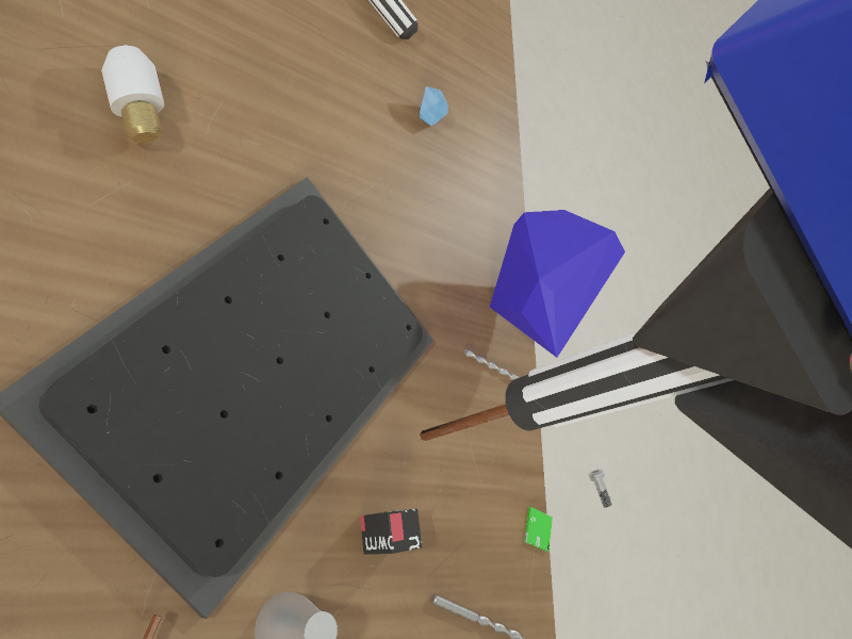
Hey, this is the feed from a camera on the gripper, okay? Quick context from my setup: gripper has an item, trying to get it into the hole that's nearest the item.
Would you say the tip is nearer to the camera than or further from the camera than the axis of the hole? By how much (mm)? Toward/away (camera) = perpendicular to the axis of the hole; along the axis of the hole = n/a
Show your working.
Tip at (423,435), hole at (278,475)
Gap along the axis ≈ 86.3 mm
Pushed straight in, it lands at (287,466)
Its miss has a component of 10.1 px further from the camera
Scale that way ≈ 2.29 px/mm
Offset = 10.1 / 2.29 = 4.4 mm
So: 4.4 mm further
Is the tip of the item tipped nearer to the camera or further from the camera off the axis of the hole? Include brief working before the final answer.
Tip at (423,435)
50 mm back along its center line: (541,398)
If it were straight, that would be at (549,408)
The difference has a component of 4.9 px nearer to the camera
At about 2.55 px/mm, that's 4.9 / 2.55 = 1.9 mm
Its tail end leans asin(1.9 / 50) = 2° that way, so its tip points further from the camera
So: further
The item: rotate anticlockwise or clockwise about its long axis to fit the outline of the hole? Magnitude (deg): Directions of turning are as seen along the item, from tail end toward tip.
Unclear from this view: probably between 20 degrees clockwise and 14 degrees anticlockwise. I'd look again from closer, or from another side.
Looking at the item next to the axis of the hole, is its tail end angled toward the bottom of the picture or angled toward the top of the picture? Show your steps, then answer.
Tip at (423,435)
50 mm back along its center line: (541,398)
If it were straight, that would be at (549,408)
The difference has a component of 10.4 px toward the top of the picture
At about 4.07 px/mm, that's 10.4 / 4.07 = 2.6 mm
Its tail end leans asin(2.6 / 50) = 3° that way, so its tip points toward the bottom of the picture
So: up
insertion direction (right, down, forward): [-0.63, 0.28, 0.72]
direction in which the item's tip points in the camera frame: [-0.59, 0.33, 0.73]
